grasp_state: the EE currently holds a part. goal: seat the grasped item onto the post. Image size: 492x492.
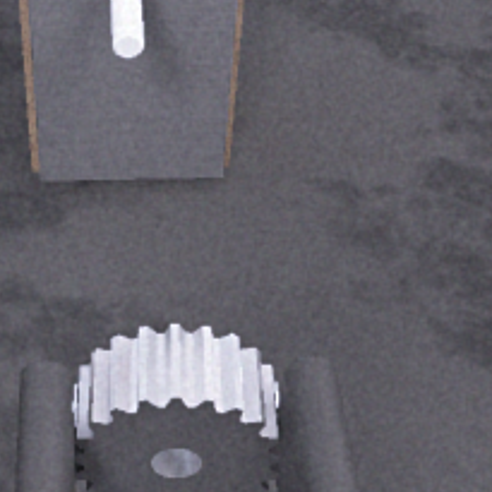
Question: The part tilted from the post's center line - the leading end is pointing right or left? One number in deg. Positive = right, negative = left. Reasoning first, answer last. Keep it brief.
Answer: Leading end at [175, 391]
10 mm back along its center line: [176, 454]
If it were straight, that would be at [180, 454]
The difference has a component of 3.7 px left
At about 8.07 px/mm, that's 3.7 / 8.07 = 0.5 mm
Its tail end leans asin(0.5 / 10) = 3° that way, so its leading end points right
Answer: +3
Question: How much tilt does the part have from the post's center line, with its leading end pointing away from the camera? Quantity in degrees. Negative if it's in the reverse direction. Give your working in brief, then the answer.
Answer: Leading end at [175, 391]
10 mm back along its center line: [176, 454]
If it were straight, that would be at [180, 454]
The difference has a component of 0.2 px towards the camera
At about 4.7 px/mm, that's 0.2 / 4.7 = 0.0 mm
Its tail end leans asin(0.0 / 10) = 0° that way
Answer: 0
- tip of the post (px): [128, 47]
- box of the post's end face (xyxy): [115, 36, 140, 57]
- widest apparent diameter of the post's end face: 25 px
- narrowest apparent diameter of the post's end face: 21 px
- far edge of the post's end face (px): [129, 57]
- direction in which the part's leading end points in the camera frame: [0.04, -0.72, 0.69]
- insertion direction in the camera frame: [-0.01, -0.72, 0.69]
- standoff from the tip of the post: 78.8 mm
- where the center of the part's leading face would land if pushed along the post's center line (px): [149, 45]
